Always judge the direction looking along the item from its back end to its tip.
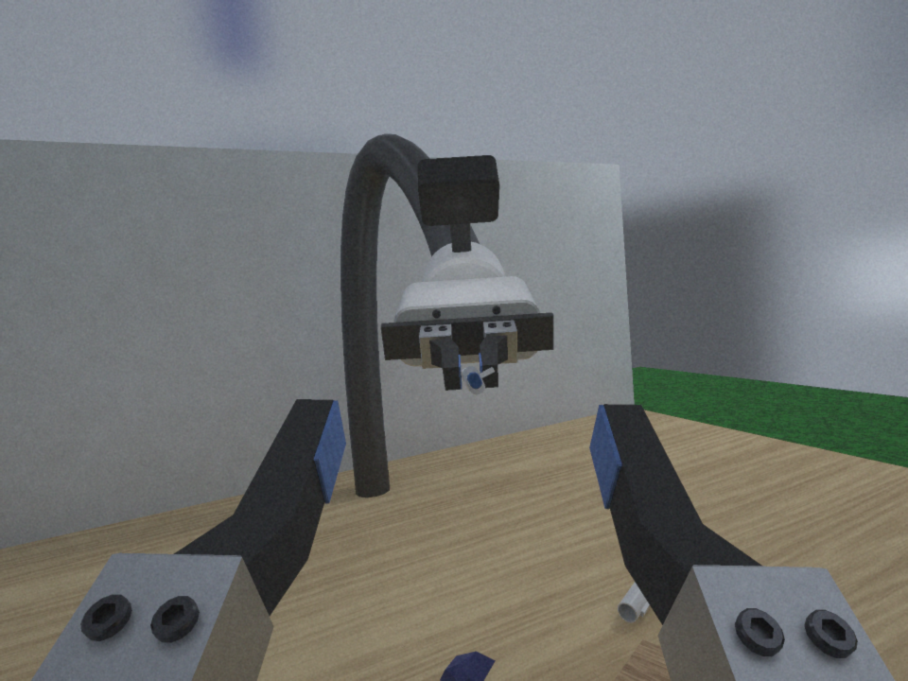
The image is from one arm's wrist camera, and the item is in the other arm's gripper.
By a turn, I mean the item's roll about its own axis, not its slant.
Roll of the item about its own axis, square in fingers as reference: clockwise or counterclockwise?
clockwise
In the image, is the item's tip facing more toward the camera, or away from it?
toward
